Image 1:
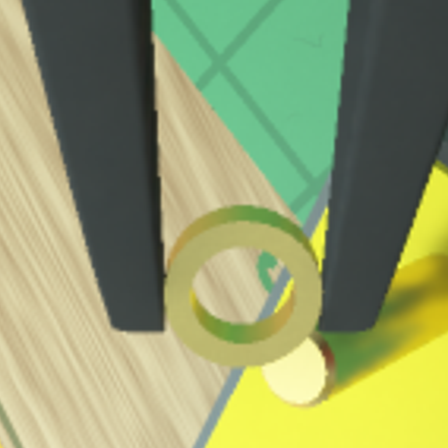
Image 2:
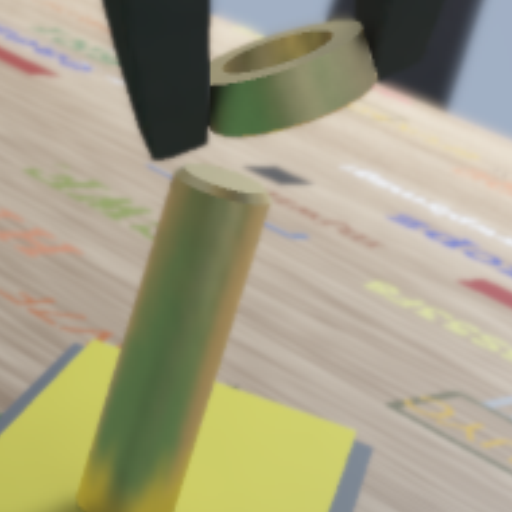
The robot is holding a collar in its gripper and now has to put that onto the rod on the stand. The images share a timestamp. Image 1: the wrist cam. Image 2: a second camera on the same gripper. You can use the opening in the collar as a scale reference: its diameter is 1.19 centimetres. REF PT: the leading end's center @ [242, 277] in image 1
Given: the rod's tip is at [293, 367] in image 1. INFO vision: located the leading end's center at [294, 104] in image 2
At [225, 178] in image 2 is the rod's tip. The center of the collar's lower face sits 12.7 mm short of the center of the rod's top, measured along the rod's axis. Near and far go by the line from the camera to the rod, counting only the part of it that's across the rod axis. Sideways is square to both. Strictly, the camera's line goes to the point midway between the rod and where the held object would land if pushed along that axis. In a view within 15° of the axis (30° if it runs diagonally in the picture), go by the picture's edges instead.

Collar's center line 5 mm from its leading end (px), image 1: [243, 293]
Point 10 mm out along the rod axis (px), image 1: [250, 389]
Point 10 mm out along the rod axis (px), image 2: [251, 93]
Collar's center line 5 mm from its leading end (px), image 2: [279, 59]
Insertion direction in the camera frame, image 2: [-0.29, 0.94, 0.18]
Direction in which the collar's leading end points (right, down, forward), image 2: [0.30, 0.92, 0.24]
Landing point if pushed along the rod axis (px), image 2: [258, 219]
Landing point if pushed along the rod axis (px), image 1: [299, 253]

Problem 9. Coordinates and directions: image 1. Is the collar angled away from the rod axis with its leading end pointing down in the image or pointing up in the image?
Up

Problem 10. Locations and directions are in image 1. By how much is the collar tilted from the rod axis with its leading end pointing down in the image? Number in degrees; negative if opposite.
-22

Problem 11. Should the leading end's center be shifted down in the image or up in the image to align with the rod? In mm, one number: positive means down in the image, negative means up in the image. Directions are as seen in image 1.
+12

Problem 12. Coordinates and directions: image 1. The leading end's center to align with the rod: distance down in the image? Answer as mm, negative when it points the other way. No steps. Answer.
+12

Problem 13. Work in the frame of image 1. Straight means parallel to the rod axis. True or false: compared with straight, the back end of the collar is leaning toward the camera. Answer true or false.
true

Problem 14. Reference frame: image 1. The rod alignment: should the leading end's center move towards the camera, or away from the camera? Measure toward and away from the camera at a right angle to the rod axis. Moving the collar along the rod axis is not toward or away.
Away

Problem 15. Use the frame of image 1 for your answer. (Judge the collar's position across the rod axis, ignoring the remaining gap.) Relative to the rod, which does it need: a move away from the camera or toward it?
away

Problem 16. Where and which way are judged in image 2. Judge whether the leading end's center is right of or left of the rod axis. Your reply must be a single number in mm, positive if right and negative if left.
+5

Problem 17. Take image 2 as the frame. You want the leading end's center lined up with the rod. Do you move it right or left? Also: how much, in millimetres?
Left, 5 mm
